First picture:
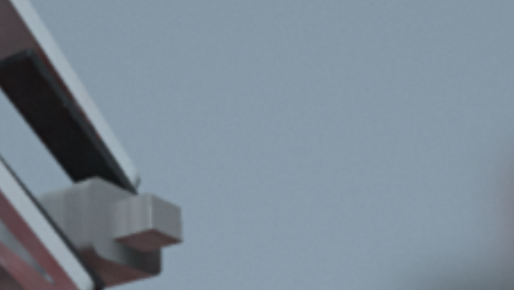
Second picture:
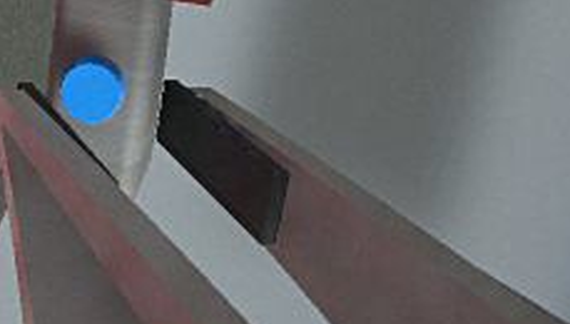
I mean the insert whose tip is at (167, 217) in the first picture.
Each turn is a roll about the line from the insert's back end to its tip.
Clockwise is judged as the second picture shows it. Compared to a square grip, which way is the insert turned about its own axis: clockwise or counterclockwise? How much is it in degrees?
32.0° clockwise
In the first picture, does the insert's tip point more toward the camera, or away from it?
toward
